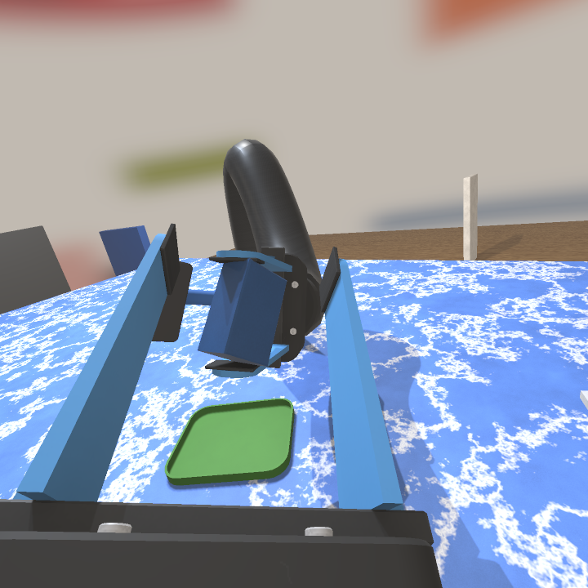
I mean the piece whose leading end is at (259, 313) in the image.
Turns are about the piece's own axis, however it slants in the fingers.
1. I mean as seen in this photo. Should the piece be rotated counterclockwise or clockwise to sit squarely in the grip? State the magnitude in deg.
20.0° counterclockwise
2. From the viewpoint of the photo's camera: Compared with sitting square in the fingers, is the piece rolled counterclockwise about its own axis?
no
